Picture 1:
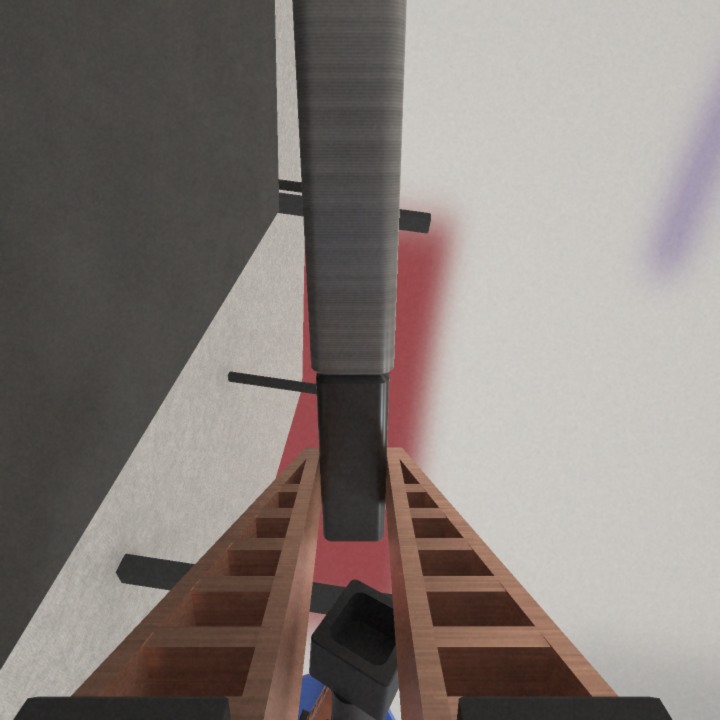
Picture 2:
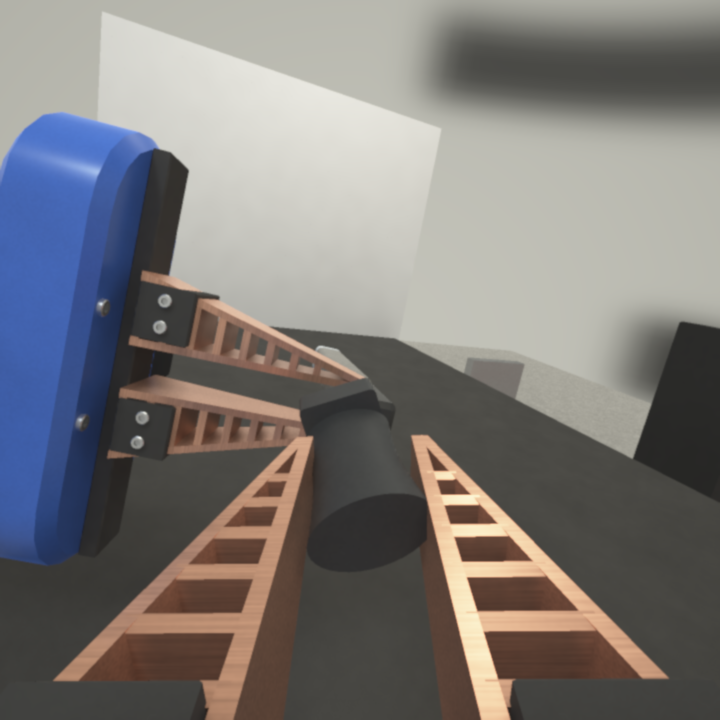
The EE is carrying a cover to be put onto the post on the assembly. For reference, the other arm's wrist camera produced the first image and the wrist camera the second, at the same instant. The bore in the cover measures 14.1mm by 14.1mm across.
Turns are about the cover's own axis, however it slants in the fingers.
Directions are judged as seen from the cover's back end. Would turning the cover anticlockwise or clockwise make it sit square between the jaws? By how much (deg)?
14° clockwise
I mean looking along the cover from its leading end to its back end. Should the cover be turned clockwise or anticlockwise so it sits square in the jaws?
anticlockwise
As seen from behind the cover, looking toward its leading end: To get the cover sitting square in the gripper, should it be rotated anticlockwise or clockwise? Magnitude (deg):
14° clockwise
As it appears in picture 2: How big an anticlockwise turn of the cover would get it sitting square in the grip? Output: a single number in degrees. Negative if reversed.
-14
